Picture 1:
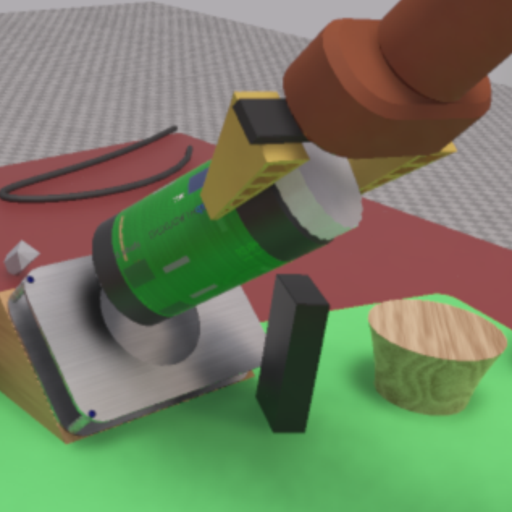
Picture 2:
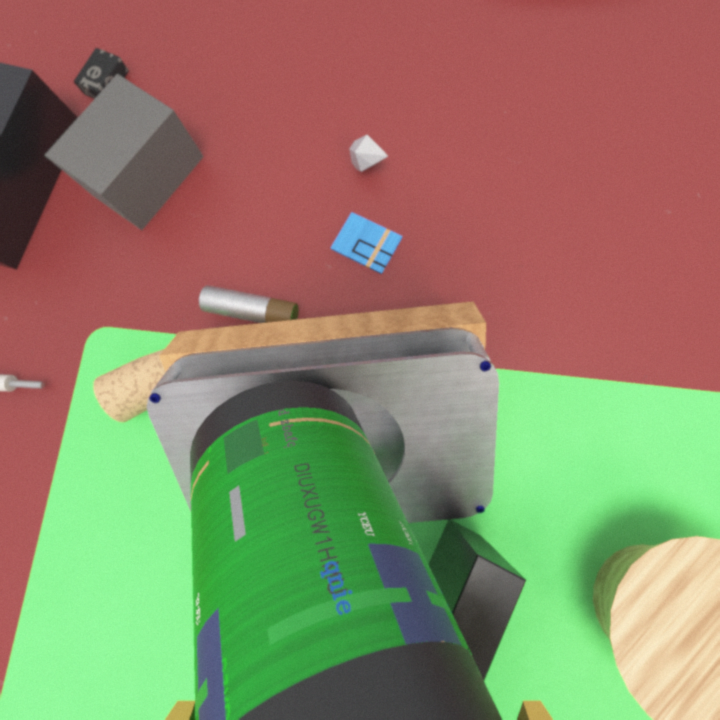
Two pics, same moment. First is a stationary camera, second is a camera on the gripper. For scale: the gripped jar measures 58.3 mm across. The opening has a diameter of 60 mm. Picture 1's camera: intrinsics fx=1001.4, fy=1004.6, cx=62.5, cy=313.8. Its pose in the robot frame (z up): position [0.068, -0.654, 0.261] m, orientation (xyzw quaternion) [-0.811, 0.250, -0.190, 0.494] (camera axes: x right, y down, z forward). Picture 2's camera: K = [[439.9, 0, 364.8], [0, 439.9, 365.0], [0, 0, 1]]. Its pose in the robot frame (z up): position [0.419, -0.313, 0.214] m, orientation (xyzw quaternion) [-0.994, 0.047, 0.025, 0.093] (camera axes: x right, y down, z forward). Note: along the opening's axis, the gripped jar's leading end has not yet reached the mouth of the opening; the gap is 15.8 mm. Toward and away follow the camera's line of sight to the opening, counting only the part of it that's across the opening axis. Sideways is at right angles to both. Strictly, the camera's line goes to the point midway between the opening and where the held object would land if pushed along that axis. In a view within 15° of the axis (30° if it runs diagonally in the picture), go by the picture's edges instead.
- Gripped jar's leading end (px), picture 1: (129, 273)
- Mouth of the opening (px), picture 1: (151, 312)
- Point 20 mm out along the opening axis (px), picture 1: (171, 295)
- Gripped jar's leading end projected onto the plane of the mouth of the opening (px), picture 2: (285, 418)
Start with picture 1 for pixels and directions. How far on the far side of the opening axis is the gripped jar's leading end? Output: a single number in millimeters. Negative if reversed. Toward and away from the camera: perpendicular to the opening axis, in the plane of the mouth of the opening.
-7.5
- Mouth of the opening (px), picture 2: (330, 451)
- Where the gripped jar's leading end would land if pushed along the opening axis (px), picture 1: (114, 287)
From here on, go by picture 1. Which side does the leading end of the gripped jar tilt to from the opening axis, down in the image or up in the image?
Up
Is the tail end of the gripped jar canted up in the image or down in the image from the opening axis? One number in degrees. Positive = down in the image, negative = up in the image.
13
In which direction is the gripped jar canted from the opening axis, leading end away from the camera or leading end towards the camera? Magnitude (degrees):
Towards, 14°
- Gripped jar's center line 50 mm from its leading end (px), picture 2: (310, 575)
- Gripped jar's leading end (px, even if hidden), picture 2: (278, 445)
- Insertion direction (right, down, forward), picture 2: [-0.01, -0.50, 0.87]
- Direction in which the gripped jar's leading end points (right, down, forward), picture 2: [-0.32, -0.55, 0.77]
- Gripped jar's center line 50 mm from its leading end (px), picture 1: (207, 232)
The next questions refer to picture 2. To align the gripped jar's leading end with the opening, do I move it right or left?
Right
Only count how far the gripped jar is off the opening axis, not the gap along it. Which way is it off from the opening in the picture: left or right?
Left
